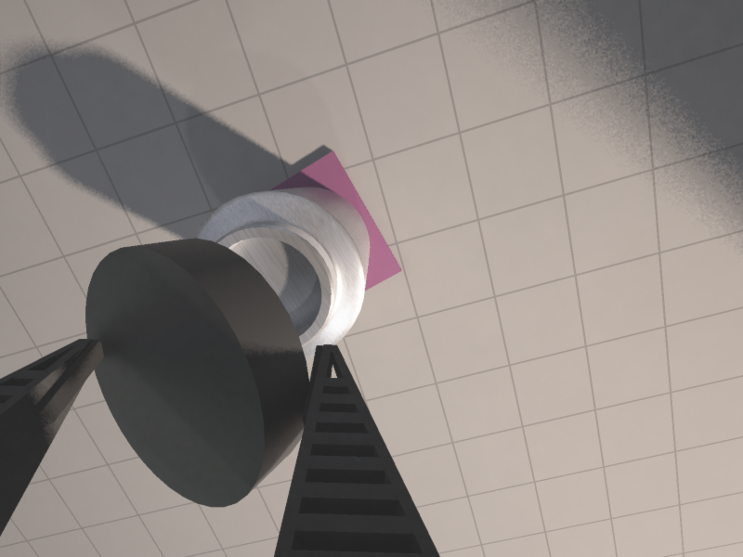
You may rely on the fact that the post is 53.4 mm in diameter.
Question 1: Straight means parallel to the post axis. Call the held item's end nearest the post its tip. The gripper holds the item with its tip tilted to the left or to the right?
The tip is tilted to the right.
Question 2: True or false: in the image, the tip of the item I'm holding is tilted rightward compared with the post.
True
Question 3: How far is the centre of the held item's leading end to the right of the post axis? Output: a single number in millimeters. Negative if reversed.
3.1
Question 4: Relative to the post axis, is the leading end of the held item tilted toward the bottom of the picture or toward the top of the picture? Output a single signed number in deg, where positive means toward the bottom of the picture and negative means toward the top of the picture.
1
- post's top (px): (265, 293)
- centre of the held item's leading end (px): (214, 357)
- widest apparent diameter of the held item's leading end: 241 px
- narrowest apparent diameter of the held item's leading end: 146 px
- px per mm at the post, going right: 2.6
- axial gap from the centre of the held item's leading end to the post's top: 50.6 mm
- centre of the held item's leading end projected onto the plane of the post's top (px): (273, 293)
